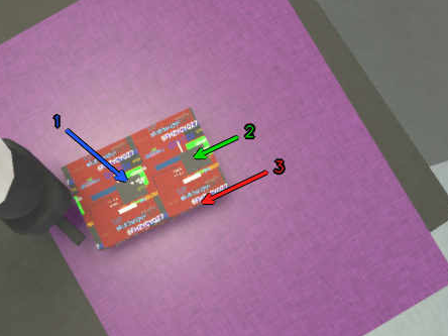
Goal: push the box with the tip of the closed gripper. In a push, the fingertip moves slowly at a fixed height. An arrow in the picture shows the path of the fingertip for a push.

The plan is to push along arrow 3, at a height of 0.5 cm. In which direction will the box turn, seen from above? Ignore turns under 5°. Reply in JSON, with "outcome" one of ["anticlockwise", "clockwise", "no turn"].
{"outcome": "clockwise"}
